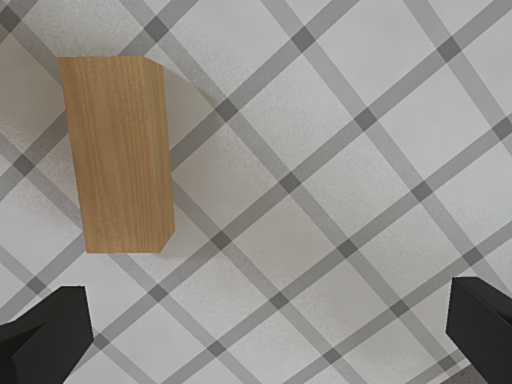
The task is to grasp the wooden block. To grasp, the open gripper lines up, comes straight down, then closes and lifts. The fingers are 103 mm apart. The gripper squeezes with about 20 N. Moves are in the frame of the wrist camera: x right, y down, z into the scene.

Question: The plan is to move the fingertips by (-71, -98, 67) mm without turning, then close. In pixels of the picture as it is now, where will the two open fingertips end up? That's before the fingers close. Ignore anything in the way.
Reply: (13, 64) and (222, 57)

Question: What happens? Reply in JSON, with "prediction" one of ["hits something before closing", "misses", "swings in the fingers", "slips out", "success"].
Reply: {"prediction": "success"}
